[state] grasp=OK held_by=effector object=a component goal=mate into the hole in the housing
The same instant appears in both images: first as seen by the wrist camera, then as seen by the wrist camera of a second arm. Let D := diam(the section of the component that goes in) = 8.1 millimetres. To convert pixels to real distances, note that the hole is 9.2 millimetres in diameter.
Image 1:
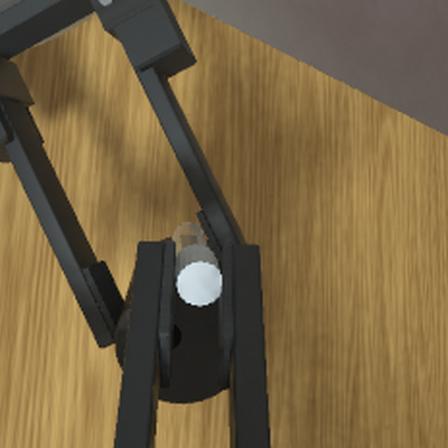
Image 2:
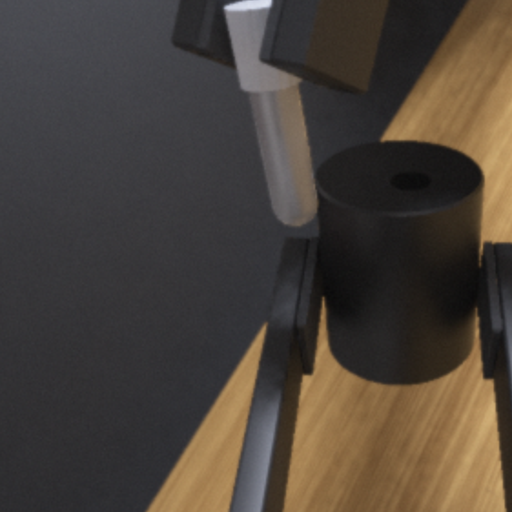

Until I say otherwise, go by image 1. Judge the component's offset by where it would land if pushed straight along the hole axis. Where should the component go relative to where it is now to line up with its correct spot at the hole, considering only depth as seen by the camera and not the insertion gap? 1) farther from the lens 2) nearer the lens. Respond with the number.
1

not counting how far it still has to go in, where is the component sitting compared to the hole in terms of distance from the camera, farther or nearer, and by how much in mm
nearer, 33 mm

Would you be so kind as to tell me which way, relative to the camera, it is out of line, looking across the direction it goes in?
Toward the camera

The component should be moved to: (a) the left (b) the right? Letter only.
a

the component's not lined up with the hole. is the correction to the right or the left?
to the left

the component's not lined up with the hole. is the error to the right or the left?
to the right

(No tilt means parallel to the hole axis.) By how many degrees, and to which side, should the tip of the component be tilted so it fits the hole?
5.4° to the right
